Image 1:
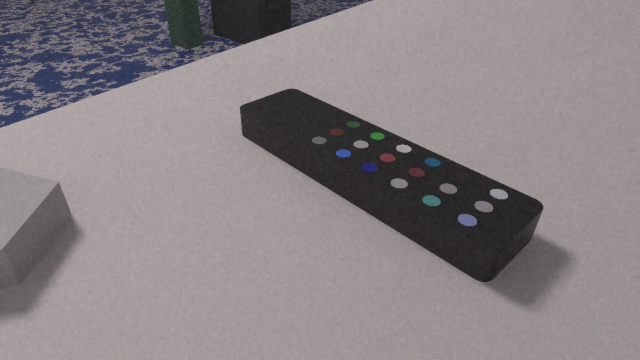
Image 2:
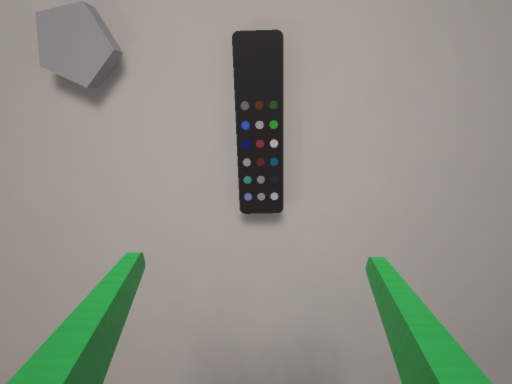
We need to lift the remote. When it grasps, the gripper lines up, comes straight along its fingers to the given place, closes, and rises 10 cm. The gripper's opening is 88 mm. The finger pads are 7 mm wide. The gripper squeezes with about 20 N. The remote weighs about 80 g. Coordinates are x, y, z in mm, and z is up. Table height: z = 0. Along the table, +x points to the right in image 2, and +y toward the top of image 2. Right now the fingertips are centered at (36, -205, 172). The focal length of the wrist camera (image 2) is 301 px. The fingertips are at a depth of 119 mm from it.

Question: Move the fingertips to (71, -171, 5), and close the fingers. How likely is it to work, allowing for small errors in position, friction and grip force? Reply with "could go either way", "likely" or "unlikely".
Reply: unlikely
